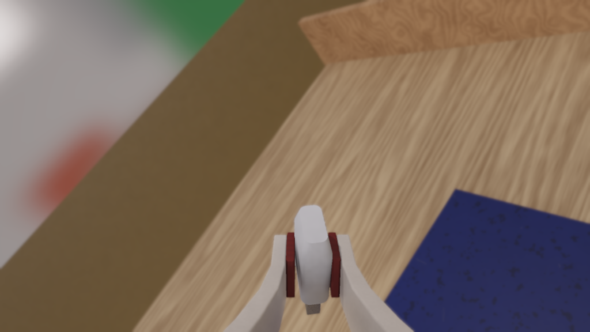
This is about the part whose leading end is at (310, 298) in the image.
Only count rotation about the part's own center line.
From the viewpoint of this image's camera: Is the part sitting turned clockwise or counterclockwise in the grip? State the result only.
Counterclockwise
